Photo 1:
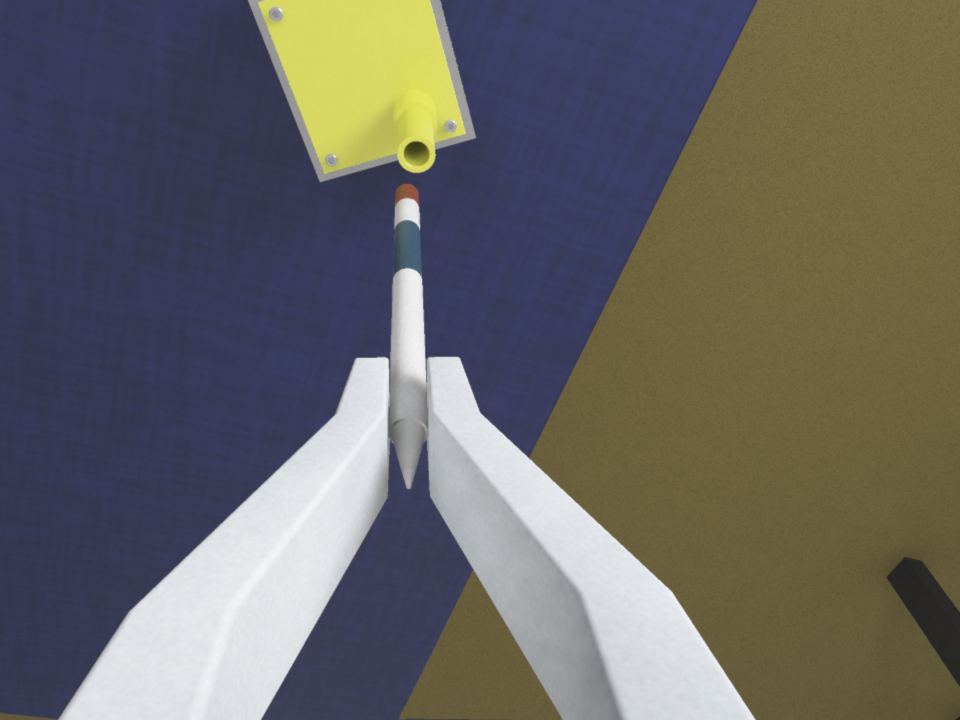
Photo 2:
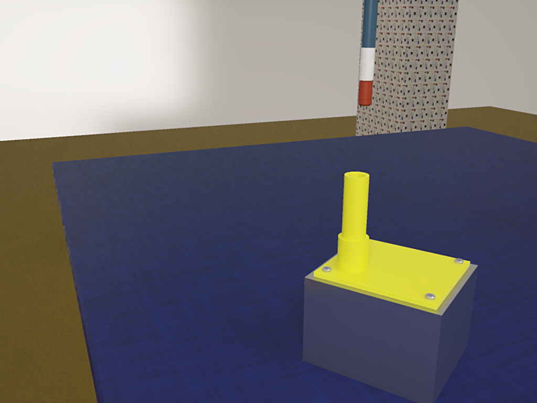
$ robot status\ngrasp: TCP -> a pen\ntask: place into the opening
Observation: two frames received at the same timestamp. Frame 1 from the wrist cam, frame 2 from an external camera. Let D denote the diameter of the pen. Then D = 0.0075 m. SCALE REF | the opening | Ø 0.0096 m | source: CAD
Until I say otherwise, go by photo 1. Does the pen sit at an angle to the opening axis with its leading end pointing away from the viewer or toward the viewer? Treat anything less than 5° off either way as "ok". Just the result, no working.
ok
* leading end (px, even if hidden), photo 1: (407, 193)
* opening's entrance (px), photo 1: (416, 154)
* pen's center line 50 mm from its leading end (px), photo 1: (407, 260)
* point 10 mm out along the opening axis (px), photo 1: (416, 163)
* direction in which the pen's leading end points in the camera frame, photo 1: [-0.08, -0.54, 0.84]
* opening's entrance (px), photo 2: (356, 174)
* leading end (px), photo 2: (364, 105)
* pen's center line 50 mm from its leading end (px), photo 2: (370, 10)
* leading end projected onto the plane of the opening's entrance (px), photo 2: (360, 173)
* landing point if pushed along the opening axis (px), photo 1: (406, 154)
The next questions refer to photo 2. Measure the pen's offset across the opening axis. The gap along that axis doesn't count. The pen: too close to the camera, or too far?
Too far
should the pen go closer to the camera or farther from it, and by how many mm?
closer to the camera, 2.8 mm
